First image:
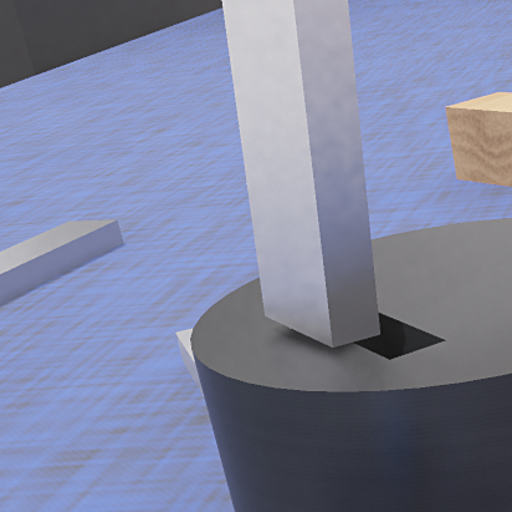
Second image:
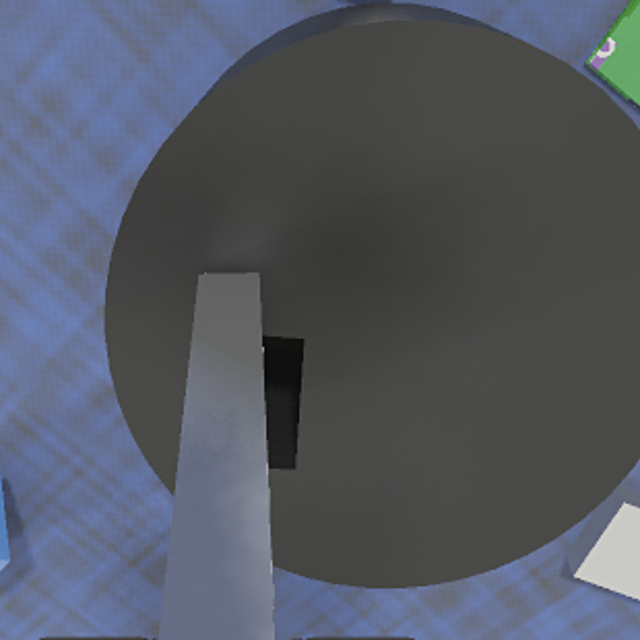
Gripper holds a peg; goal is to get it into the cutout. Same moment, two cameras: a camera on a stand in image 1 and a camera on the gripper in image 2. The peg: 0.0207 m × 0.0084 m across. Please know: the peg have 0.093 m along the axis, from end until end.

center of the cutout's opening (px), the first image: (383, 334)
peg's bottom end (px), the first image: (321, 325)
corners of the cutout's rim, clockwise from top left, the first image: (323, 328), (377, 311), (446, 340), (389, 359)
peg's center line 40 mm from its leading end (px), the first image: (290, 59)
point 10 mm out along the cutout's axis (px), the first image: (370, 271)
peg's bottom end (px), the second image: (233, 343)
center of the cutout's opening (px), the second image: (268, 405)
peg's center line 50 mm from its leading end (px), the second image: (229, 547)
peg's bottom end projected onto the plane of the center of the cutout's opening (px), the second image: (234, 340)
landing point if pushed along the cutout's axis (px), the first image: (322, 331)

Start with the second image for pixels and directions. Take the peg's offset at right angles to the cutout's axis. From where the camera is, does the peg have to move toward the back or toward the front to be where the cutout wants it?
back

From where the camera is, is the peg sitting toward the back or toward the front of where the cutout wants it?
front

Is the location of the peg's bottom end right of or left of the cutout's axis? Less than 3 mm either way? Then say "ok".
left

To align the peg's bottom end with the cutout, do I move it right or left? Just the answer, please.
right

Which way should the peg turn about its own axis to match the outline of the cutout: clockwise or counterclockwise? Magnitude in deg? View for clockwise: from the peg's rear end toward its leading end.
clockwise, 5°

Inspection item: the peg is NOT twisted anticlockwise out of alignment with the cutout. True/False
False

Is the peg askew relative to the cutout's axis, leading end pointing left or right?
left

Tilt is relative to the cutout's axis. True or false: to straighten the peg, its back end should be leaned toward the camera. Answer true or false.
true

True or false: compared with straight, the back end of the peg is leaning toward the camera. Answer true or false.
false
